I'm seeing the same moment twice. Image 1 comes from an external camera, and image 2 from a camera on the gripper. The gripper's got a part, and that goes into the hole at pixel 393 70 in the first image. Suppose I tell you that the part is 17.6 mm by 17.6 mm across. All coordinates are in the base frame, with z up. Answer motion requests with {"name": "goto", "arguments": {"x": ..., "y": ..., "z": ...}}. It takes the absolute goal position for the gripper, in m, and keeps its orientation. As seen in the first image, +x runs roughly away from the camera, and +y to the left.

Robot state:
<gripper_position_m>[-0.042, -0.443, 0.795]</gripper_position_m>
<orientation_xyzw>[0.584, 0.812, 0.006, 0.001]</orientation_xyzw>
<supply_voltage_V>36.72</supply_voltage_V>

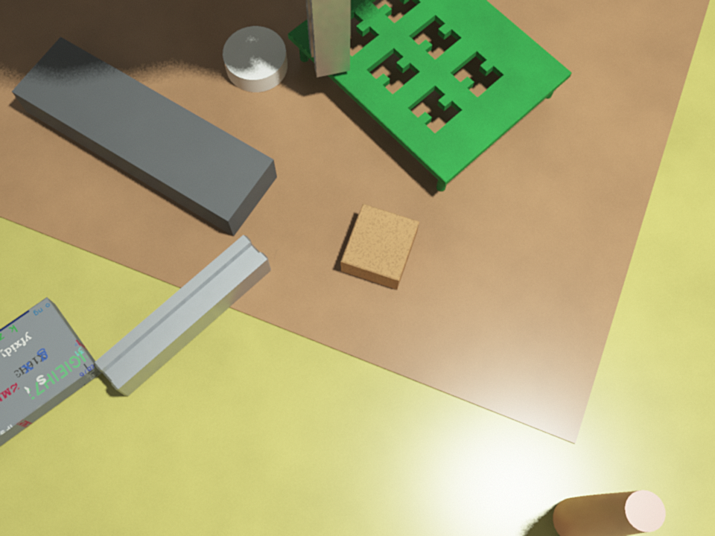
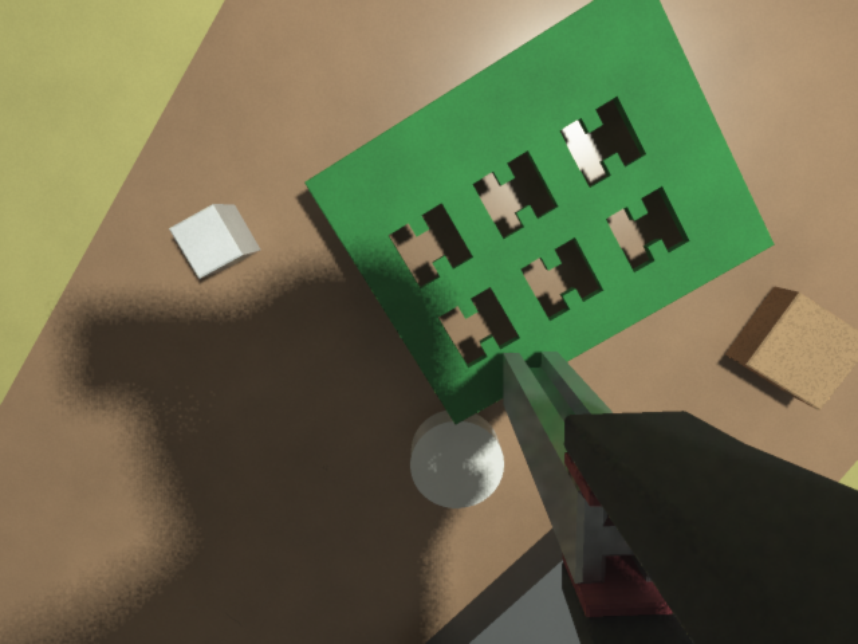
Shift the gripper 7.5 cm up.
{"name": "goto", "arguments": {"x": -0.042, "y": -0.443, "z": 0.870}}
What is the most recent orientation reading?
[0.584, 0.812, 0.006, 0.001]
